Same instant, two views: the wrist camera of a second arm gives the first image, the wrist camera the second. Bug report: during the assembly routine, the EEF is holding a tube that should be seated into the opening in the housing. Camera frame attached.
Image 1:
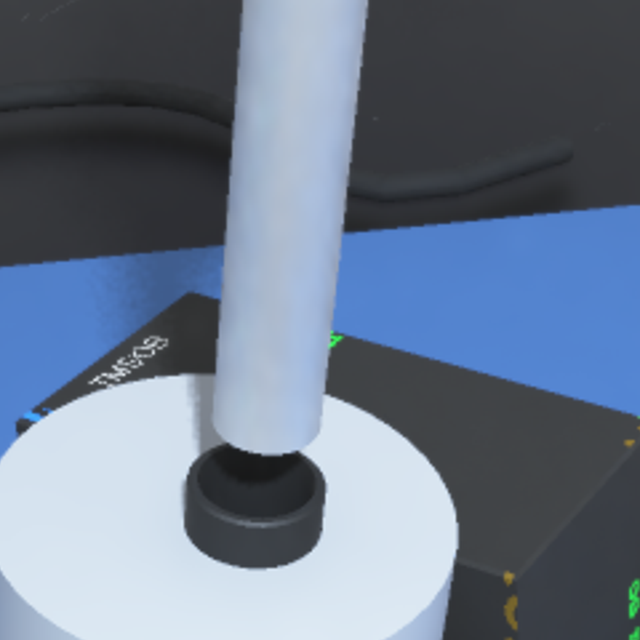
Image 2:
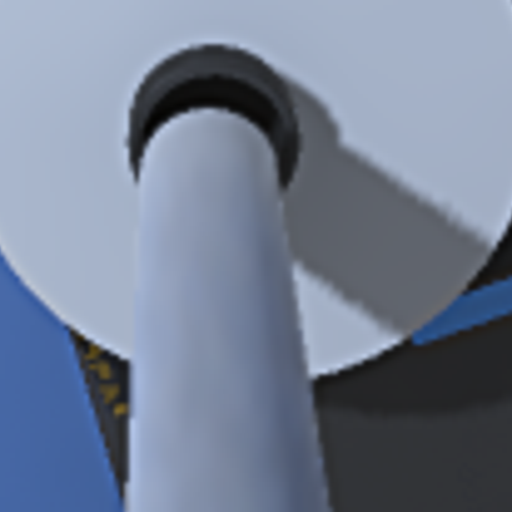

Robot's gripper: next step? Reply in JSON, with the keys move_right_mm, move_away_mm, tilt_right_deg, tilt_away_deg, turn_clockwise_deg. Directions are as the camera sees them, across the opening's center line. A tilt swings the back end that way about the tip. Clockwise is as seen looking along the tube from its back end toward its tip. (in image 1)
{"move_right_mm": -0.5, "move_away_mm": 0.5, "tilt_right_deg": 0, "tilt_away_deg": 0, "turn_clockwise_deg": 0}
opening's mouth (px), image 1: [257, 480]
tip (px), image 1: [266, 421]
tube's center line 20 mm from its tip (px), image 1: [279, 278]
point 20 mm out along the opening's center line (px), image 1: [269, 343]
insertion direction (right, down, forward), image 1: [-0.16, 0.79, 0.60]
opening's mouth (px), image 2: [214, 145]
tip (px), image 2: [208, 174]
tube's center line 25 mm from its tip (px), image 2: [213, 265]
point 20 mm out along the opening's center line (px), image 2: [218, 210]
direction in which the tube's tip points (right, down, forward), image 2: [-0.03, -0.14, 0.99]
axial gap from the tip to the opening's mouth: 0.93 cm
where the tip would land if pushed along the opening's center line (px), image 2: [207, 146]
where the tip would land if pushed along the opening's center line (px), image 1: [261, 483]
